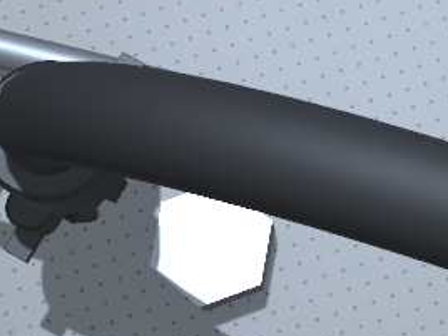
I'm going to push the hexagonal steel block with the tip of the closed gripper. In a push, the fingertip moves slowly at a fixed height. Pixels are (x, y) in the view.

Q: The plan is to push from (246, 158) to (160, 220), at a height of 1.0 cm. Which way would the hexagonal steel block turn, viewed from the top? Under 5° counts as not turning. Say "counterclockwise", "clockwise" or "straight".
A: counterclockwise
